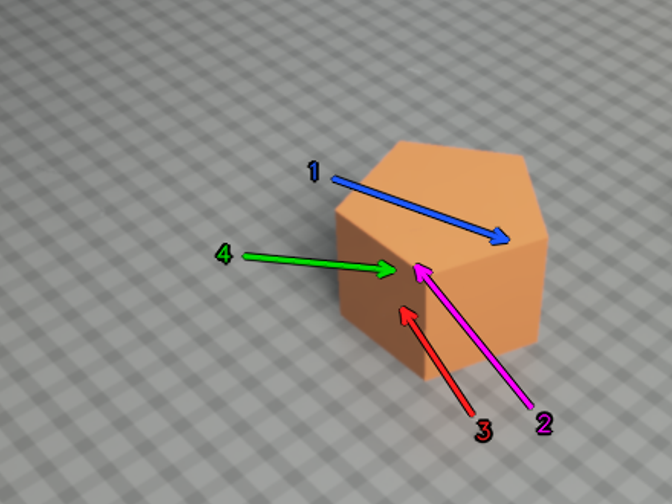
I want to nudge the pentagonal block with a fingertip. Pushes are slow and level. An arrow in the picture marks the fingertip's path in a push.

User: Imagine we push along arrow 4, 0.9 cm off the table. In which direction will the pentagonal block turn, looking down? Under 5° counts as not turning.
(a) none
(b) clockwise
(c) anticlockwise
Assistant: a
